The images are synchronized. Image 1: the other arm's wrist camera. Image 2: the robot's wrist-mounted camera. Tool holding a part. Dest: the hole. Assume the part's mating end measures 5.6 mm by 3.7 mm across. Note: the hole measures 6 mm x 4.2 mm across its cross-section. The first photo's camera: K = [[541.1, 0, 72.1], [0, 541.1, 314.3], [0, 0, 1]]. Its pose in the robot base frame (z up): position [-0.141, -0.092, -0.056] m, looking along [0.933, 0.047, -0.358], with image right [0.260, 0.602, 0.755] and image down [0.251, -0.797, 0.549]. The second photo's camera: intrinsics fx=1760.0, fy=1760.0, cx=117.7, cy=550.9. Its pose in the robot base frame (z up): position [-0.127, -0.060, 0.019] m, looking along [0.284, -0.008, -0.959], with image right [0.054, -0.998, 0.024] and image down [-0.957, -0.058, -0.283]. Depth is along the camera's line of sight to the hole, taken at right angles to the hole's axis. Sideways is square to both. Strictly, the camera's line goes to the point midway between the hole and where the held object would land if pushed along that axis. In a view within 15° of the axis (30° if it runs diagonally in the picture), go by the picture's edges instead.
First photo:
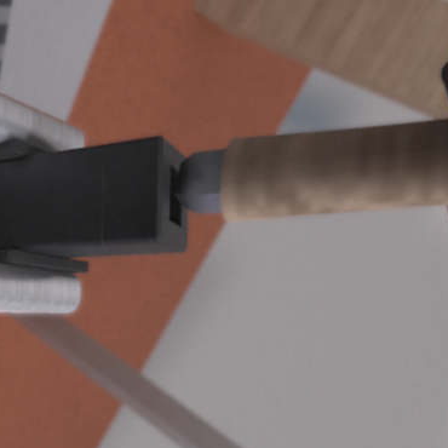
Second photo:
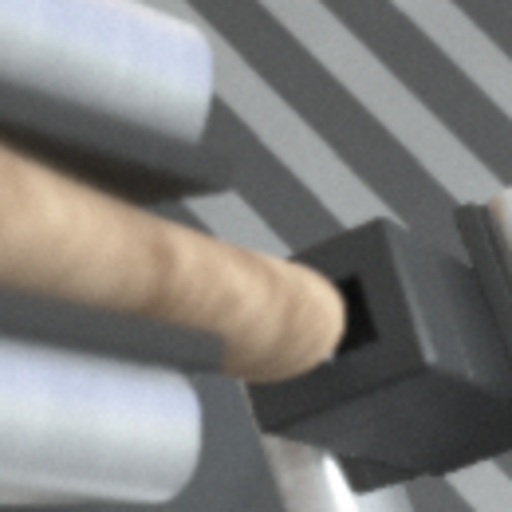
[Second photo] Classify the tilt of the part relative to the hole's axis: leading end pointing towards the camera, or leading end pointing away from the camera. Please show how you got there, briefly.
If it were straight, the part would be seen about 25° from end-on
It's seen about 21° from end-on
Its rear end leans 25 - 21 = 4° towards the camera, so its leading end points away from the camera
=> away

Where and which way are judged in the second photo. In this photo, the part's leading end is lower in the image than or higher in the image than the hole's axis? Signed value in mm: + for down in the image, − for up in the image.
0.9

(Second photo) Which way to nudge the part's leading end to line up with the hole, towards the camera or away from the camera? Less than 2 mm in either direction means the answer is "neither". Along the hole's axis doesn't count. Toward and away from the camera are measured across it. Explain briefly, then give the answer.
The second photo: leading end at [296, 332], hole at [321, 325]
The first photo: leading end at [181, 184], hole at [176, 196]
Let g be the gap along the axis, d the offset away from the second photo's camera, and s the offset downward in the second photo
s ≈ 0.9 mm
In the second photo it looks 1.2 mm out along the axis: 0.41 g + 0.91 d - 0.01 s = 1.2
In the first photo it looks 0.6 mm out along the axis: 0.95 g + 0.26 d - 0.18 s = 0.6
Solving: g = 0.5 mm, d = 1.1 mm
=> neither

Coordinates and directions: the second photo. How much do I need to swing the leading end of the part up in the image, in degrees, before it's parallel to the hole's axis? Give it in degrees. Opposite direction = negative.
-1

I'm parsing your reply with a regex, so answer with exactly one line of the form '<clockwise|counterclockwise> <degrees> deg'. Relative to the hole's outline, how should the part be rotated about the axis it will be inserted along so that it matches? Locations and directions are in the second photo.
counterclockwise 20 deg

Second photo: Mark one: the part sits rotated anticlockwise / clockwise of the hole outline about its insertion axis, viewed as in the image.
clockwise

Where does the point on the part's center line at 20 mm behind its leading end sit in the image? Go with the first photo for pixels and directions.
[384, 166]

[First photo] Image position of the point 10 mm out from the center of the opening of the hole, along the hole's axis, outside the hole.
[268, 187]

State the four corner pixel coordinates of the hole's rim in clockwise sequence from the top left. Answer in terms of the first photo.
[170, 165], [182, 175], [181, 226], [169, 220]

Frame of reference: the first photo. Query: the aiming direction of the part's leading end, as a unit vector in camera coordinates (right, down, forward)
[-0.84, -0.05, 0.55]

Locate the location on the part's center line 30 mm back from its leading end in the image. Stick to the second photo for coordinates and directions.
[65, 257]

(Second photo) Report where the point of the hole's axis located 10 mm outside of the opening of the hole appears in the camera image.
[250, 297]

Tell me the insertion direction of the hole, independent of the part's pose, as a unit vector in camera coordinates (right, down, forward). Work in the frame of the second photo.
[0.48, 0.04, 0.87]

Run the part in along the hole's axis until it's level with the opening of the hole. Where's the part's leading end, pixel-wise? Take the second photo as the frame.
[300, 334]

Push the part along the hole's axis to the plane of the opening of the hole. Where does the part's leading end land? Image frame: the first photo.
[176, 184]
